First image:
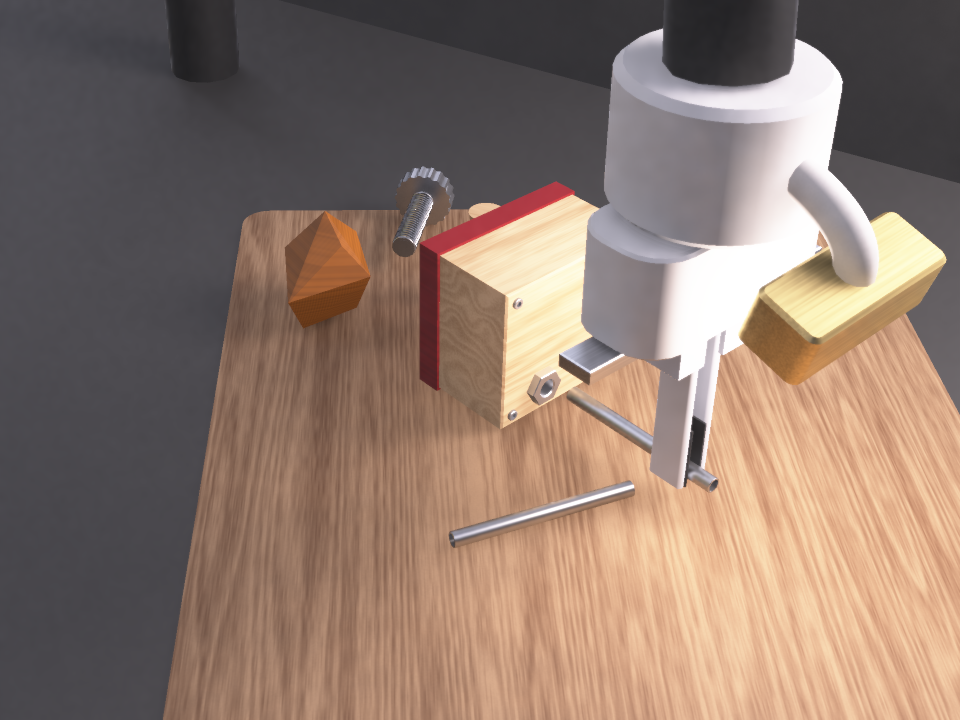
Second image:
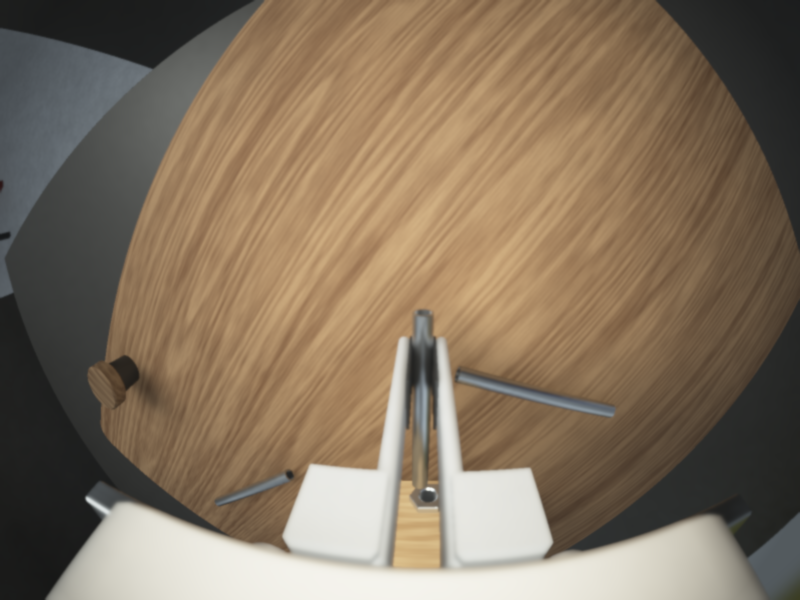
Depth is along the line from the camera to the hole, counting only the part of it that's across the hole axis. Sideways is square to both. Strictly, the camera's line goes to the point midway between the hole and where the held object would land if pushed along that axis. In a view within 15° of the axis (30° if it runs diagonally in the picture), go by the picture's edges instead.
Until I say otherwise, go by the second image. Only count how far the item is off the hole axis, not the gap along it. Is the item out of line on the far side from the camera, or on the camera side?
On the camera side, 1 mm.
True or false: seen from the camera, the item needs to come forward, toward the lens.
False
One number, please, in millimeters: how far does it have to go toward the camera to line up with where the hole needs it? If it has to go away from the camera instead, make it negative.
-1 mm
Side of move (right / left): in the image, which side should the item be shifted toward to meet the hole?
Right
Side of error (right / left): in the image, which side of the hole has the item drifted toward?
Left
